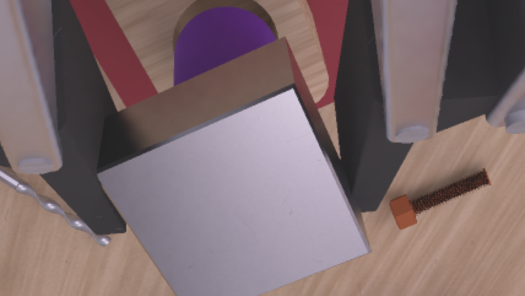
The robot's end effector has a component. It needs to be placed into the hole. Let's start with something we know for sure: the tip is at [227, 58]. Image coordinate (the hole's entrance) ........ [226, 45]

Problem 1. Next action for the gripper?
It's lined up and straight, so guide it straight in.
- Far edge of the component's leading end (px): [230, 106]
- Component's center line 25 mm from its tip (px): [231, 115]
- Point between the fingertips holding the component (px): [231, 163]
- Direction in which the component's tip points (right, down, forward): [-0.08, -0.66, 0.75]
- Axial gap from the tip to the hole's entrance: 5.9 mm
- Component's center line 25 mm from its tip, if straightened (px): [231, 115]
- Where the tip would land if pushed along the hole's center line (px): [226, 46]
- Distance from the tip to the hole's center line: 0.3 mm
